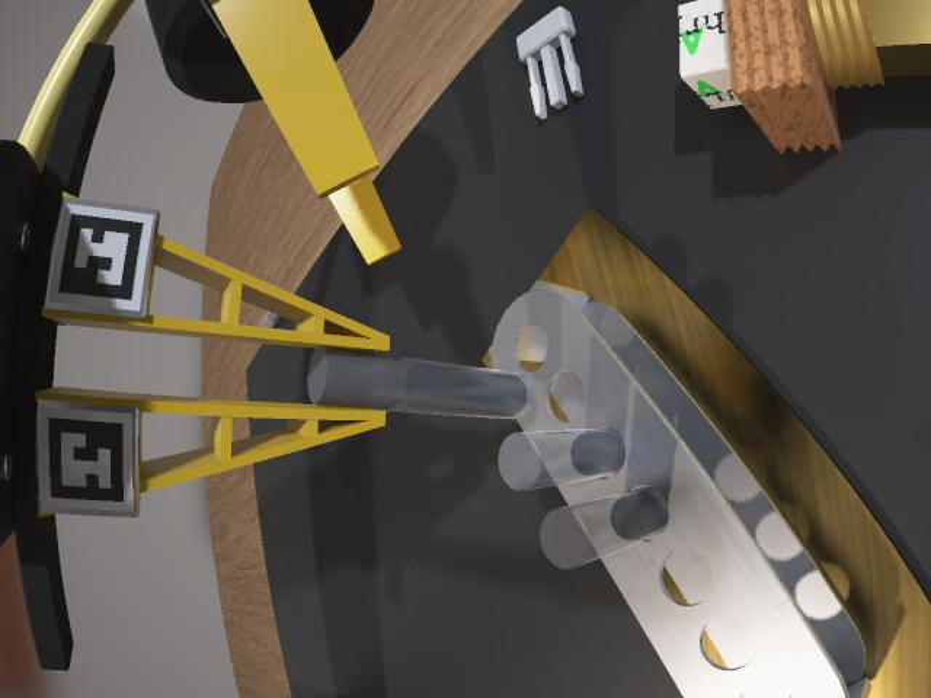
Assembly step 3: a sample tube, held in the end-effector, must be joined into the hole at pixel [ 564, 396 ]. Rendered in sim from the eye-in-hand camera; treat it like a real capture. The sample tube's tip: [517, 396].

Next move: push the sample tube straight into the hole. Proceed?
Not yet. Swing the sample tube's rear end 2.8° toward the bottom of the picture and 4.0° to the near side, pivoting on its tip. Move the sample tube 7.0 mm to the near side. Then slide it straight in.

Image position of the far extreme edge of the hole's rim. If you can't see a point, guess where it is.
[545, 396]

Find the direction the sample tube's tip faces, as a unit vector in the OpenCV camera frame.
[0.82, 0.13, 0.55]

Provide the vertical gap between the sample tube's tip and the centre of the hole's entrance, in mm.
9.1

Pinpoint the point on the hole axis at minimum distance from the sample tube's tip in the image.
[539, 396]

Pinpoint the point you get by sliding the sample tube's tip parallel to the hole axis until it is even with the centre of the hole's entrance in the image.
[542, 396]
